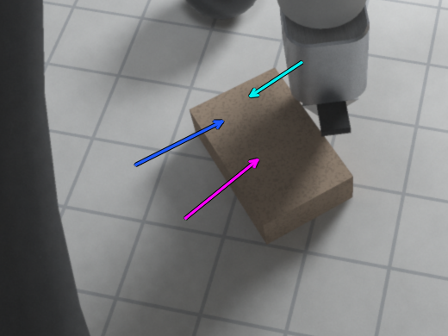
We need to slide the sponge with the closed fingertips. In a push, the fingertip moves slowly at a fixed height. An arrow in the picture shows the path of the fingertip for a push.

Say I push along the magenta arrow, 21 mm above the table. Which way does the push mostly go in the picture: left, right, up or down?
right

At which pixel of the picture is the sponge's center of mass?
(270, 153)

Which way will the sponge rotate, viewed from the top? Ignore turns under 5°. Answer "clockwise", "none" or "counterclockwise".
none
